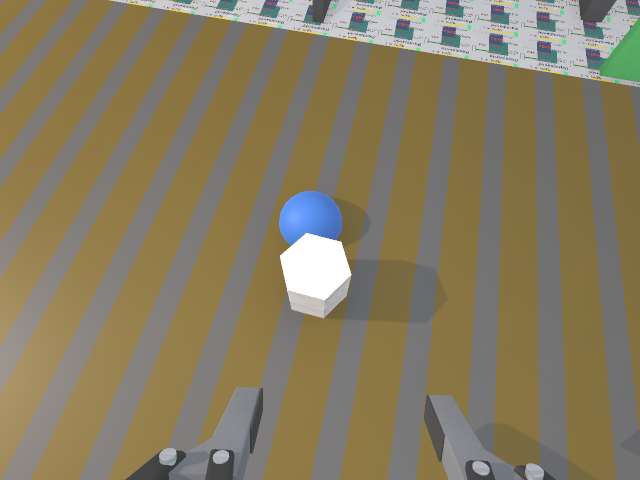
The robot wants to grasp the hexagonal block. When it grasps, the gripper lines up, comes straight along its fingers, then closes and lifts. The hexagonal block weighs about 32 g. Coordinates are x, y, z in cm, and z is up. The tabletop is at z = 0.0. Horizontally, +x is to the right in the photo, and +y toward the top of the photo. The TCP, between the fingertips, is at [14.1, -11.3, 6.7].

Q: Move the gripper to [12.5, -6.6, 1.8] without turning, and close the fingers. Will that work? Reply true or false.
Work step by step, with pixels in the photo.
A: Open fingertips: [248, 312] and [361, 317]
Their height above the table: 1.8 cm
Way in: clear.
The fingers overlap it by 0.1 cm from their tips.
They only catch its edge, so the first finger pushes it aside.
Answer: false
